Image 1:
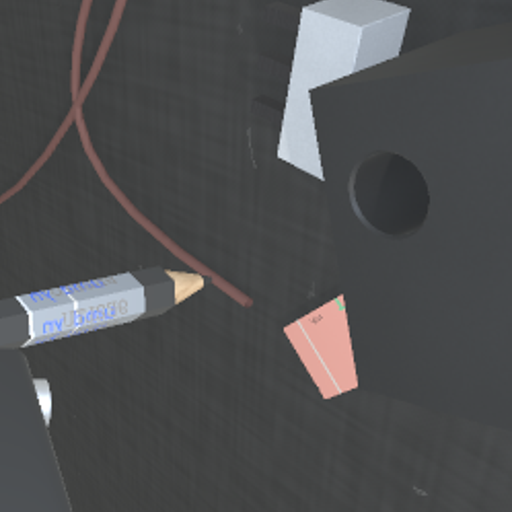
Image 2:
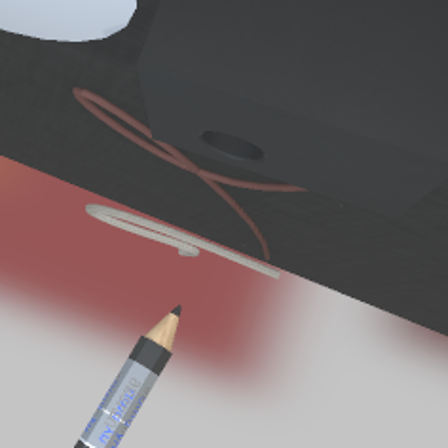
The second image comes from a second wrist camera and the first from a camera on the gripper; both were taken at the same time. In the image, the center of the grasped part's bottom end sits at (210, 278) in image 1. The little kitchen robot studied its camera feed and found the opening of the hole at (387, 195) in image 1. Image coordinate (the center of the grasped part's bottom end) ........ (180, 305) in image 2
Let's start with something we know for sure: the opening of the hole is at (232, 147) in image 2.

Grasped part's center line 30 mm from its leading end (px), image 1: (62, 312)
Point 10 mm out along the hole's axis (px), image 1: (343, 213)
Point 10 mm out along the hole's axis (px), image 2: (217, 186)
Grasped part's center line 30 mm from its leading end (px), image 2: (113, 417)
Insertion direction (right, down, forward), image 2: [0.35, -0.94, 0.05]
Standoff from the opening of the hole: 39.5 mm
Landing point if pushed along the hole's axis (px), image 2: (237, 148)
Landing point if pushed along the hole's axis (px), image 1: (391, 203)

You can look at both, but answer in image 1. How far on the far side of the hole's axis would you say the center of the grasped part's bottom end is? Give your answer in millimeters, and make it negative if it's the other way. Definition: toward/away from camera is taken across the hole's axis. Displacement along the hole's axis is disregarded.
-0.2

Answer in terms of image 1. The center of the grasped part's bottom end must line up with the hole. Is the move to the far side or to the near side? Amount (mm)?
Far side, 0.2 mm

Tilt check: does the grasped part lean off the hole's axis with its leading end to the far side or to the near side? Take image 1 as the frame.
Far side

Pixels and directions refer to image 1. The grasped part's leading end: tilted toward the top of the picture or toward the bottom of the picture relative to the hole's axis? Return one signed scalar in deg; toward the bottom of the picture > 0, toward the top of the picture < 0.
8
